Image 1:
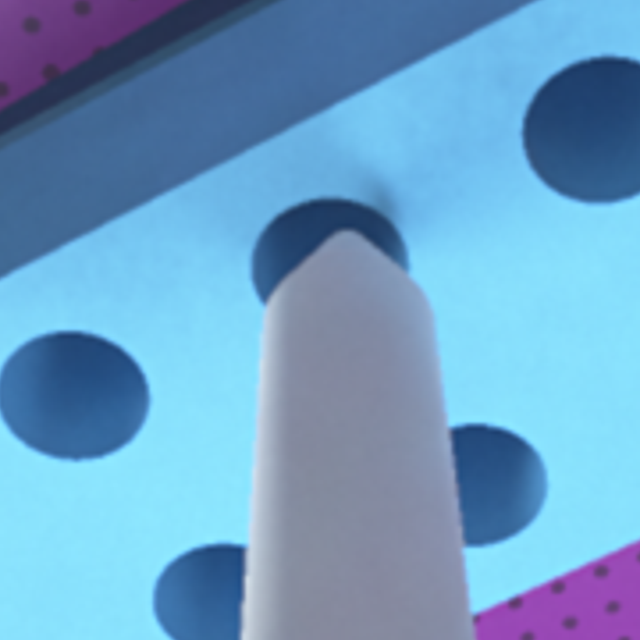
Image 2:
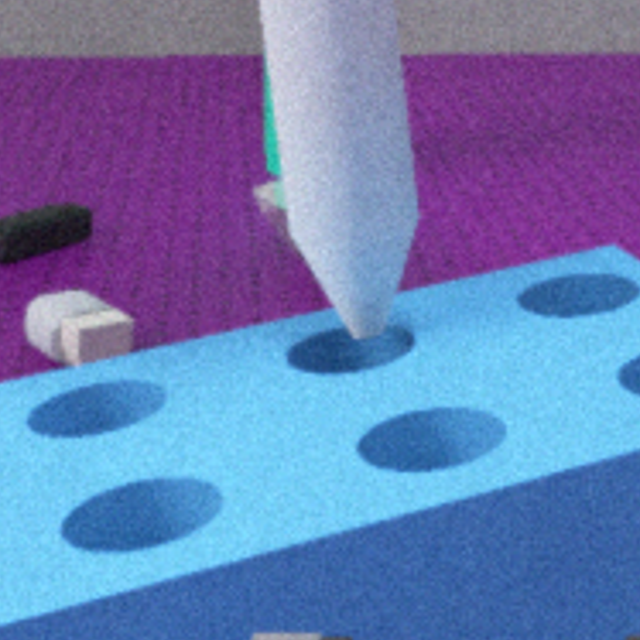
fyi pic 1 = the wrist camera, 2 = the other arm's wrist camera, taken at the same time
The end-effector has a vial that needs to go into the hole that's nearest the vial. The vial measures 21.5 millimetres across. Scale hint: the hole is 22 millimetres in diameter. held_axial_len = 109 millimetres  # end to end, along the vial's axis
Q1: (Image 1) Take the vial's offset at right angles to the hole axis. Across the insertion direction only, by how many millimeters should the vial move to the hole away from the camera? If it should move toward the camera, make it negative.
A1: +4 mm
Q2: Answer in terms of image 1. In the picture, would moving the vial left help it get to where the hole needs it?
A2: Yes
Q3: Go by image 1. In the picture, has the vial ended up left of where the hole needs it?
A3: No
